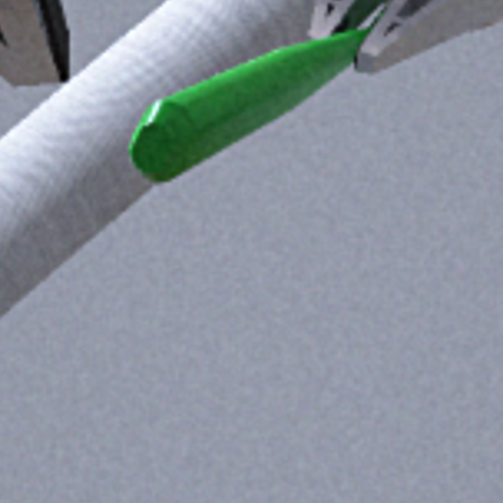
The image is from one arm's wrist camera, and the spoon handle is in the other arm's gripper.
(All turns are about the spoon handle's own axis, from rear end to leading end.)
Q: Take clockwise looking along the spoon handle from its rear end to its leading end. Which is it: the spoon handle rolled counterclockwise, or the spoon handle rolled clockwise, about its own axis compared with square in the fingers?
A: Counterclockwise

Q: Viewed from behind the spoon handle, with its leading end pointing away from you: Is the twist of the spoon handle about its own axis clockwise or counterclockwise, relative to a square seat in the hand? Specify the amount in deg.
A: Counterclockwise, 17°

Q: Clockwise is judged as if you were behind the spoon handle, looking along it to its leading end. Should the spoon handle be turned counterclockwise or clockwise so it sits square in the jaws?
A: Clockwise

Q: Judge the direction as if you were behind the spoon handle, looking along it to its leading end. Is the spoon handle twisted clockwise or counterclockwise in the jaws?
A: Counterclockwise
